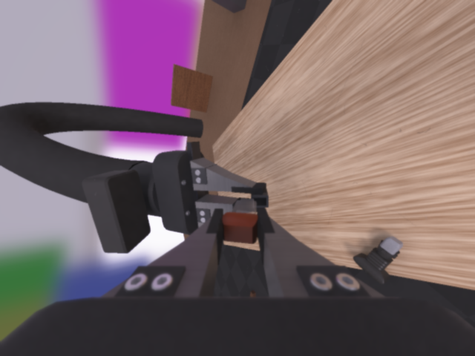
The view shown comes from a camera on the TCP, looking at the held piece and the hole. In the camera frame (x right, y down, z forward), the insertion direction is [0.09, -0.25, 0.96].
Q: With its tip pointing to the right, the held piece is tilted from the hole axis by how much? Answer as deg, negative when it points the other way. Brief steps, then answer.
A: Tip at [247, 202]
50 mm back along its center line: [238, 234]
If it were straight, that would be at [244, 233]
The difference has a component of 6.7 px to the left
At about 1.57 px/mm, that's 6.7 / 1.57 = 4.3 mm
Its rear end leans asin(4.3 / 50) = 5° that way, so its tip points to the right
So: 5
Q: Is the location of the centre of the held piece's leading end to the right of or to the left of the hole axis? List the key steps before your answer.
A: Tip at [247, 202], hole at [259, 201]
Gap along the axis ≈ 1.4 mm
Pushed straight in, it lands at [247, 201]
Its miss has a component of 12.2 px to the left
Scale that way ≈ 1.08 px/mm
Offset = 12.2 / 1.08 = 11.3 mm
So: left
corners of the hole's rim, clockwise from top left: [253, 197], [266, 197], [266, 205], [253, 205]
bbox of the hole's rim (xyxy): [253, 197, 266, 205]
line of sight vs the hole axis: 23 degrees
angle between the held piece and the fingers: 10 degrees
